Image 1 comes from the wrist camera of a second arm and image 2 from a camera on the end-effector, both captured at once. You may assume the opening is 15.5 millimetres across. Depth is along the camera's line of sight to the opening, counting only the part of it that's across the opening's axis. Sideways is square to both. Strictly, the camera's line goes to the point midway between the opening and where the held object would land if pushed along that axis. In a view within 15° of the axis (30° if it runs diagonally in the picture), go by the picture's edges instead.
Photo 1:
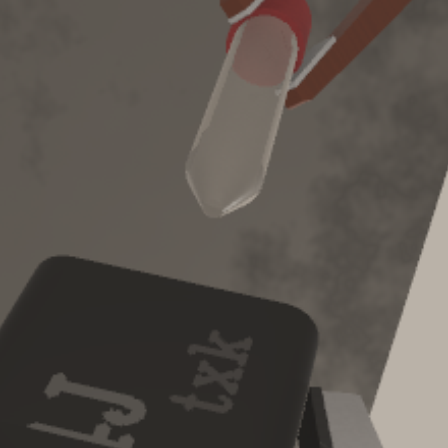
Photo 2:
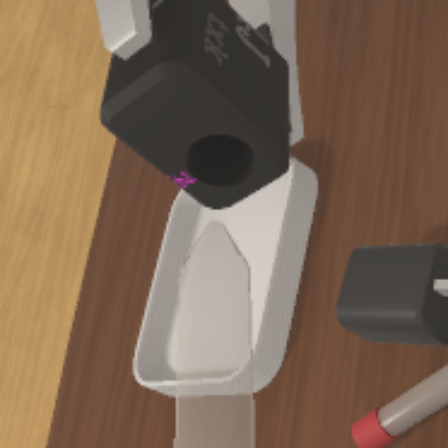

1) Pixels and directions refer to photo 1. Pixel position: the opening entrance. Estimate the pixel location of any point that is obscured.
(128, 327)
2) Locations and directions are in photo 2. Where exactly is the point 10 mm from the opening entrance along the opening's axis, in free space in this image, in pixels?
(218, 192)
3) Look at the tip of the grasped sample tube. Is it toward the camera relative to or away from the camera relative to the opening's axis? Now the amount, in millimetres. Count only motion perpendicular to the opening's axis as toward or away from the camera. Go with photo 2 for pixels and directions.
Toward, 8.1 mm
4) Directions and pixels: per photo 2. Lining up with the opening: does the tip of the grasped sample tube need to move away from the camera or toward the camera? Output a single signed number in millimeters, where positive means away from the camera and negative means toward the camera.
8.1
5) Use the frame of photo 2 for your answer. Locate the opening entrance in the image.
(220, 161)
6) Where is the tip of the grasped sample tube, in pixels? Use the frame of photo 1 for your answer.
(213, 209)
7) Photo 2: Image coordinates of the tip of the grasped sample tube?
(215, 225)
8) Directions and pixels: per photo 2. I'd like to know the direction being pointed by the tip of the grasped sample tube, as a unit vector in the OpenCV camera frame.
[-0.02, -0.84, 0.54]
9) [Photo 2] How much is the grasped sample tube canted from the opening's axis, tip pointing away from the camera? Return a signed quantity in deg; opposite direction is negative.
-1
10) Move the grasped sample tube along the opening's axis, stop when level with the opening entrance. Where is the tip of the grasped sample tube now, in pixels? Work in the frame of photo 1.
(173, 304)
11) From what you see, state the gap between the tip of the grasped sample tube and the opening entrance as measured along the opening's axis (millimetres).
27.8 mm
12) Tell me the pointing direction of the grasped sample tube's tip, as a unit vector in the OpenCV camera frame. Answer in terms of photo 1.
[-0.18, 0.66, -0.73]
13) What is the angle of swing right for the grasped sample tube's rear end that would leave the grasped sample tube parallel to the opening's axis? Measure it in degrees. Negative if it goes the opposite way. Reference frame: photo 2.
-2
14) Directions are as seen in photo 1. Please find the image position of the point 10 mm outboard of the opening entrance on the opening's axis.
(145, 290)
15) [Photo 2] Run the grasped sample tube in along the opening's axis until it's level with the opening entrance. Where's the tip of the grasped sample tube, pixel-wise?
(221, 132)
